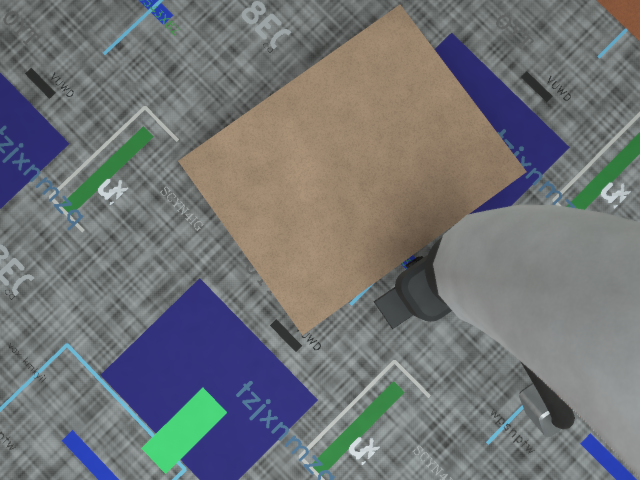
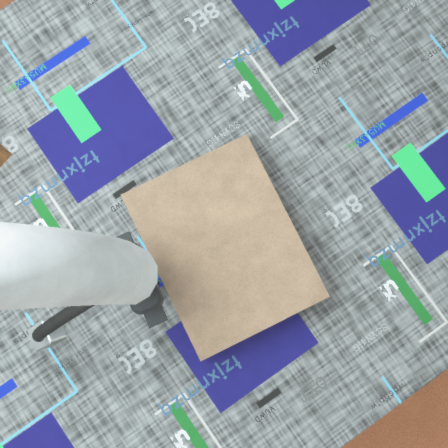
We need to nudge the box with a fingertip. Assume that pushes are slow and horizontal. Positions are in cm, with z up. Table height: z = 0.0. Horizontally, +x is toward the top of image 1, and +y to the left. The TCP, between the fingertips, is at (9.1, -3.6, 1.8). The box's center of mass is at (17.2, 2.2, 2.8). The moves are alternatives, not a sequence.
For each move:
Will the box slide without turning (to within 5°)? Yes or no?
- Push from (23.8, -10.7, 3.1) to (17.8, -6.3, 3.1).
No
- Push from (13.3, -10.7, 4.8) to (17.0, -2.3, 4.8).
No
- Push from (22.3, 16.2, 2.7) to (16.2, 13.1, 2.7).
No
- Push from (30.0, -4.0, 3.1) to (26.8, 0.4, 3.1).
No
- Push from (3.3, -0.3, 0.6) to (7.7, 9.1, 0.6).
No
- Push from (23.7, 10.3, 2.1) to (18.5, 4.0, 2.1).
Yes
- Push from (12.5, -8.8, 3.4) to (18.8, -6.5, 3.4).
No
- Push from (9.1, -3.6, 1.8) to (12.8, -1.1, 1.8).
Yes
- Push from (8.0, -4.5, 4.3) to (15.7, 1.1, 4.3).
Yes
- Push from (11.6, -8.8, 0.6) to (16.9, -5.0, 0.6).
No
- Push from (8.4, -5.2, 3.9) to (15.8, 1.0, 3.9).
Yes
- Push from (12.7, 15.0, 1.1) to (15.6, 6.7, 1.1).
Yes
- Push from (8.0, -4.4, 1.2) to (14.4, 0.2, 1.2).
Yes
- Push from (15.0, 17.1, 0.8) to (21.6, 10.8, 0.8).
No
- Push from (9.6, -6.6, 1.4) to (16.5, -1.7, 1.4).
No
